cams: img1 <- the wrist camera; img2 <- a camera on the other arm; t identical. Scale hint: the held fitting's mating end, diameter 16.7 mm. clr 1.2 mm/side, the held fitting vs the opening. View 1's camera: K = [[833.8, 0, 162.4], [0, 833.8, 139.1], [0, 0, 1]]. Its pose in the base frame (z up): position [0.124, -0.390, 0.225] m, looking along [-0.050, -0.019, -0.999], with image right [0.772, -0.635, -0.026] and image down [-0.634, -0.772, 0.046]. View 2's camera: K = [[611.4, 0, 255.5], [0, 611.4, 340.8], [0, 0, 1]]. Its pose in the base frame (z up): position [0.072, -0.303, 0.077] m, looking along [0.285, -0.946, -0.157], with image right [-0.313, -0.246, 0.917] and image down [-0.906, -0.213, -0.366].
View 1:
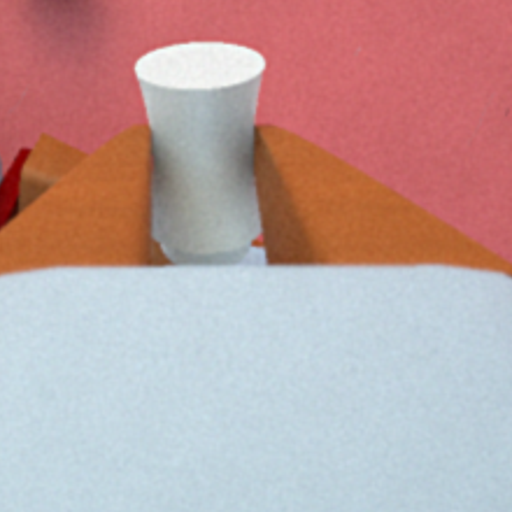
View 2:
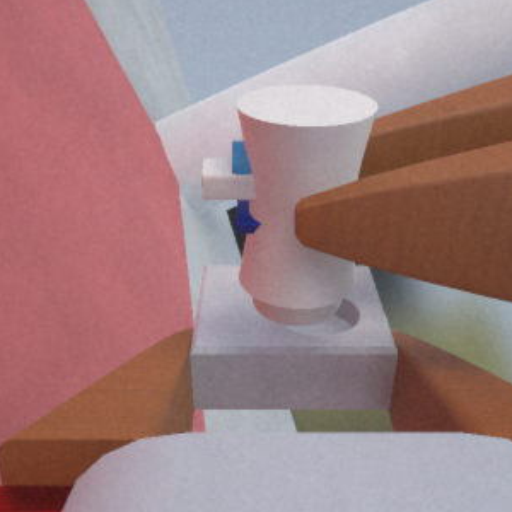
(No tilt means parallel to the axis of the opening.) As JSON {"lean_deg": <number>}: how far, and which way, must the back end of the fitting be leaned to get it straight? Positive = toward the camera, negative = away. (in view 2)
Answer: {"lean_deg": -3}
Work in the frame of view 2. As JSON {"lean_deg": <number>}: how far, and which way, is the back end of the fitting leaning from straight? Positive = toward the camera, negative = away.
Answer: {"lean_deg": 3}
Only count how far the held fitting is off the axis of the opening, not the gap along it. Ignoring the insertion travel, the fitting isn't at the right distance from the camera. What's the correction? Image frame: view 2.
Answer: Move it farther from the camera.
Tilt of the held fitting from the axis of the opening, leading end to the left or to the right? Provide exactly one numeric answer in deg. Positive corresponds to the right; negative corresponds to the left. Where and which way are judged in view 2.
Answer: -1
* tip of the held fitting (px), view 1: (206, 247)
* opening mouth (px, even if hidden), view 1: (291, 326)
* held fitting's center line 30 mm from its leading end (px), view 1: (201, 100)
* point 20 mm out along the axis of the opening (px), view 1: (298, 235)
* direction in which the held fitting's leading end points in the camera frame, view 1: [0.05, 0.90, 0.43]
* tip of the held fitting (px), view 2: (296, 302)
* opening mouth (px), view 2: (317, 312)
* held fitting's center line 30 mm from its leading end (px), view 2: (304, 146)
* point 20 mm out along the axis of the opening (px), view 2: (322, 229)
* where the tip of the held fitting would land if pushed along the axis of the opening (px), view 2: (293, 355)
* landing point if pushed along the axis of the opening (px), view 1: (205, 300)
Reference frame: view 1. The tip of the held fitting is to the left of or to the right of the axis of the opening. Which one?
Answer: left
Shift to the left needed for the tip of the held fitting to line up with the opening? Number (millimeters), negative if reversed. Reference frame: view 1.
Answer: -16.5
